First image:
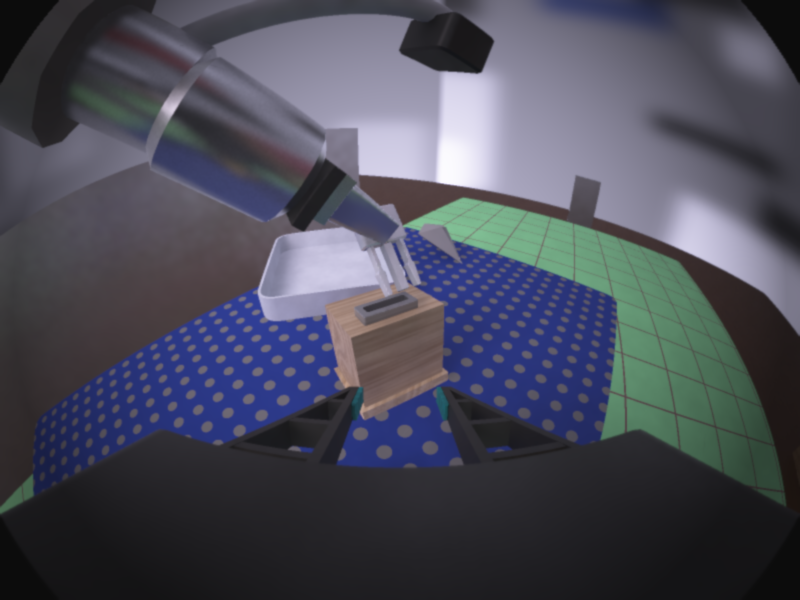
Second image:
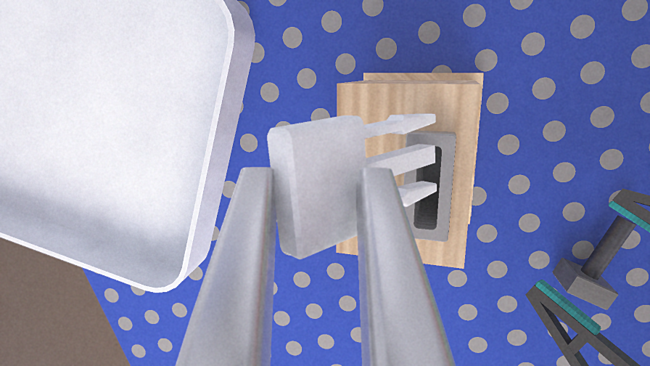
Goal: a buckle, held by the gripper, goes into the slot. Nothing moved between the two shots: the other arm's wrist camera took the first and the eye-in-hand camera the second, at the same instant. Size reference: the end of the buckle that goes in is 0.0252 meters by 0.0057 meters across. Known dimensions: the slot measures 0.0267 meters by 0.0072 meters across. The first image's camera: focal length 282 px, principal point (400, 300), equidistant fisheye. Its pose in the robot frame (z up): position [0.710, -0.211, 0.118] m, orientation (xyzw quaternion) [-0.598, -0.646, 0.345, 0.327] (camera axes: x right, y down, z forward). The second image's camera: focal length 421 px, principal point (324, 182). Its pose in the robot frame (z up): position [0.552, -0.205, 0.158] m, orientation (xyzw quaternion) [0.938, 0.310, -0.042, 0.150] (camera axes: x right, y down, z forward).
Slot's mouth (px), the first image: (386, 303)
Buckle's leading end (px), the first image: (403, 290)
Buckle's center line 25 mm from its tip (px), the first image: (387, 250)
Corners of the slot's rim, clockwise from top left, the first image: (361, 307), (402, 294), (409, 298), (367, 312)
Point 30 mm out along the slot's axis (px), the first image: (381, 251)
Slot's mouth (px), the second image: (427, 188)
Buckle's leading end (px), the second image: (427, 152)
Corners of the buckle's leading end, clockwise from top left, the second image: (418, 113), (435, 113), (436, 191), (421, 188)
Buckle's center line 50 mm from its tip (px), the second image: (288, 194)
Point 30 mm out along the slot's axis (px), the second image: (418, 220)
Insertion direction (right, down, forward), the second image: [0.30, -0.25, 0.92]
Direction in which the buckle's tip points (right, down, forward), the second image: [0.76, -0.22, 0.61]
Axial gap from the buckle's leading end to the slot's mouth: 4.5 mm
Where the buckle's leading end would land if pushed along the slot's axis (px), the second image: (429, 150)
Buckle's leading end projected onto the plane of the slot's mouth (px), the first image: (404, 297)
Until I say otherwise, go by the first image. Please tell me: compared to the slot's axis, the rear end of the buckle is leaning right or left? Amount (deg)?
Left, 18°
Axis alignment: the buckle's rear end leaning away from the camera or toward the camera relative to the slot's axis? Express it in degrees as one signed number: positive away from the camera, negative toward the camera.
+28
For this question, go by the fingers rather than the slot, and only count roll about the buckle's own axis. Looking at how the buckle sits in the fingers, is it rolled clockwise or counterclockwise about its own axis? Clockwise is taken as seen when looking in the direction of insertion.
Counterclockwise
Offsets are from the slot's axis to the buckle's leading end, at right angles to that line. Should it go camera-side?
Yes.
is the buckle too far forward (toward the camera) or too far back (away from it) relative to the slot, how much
too far back, 5.9 mm
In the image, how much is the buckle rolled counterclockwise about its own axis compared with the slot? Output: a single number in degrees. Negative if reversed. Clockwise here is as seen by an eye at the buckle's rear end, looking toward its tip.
+4
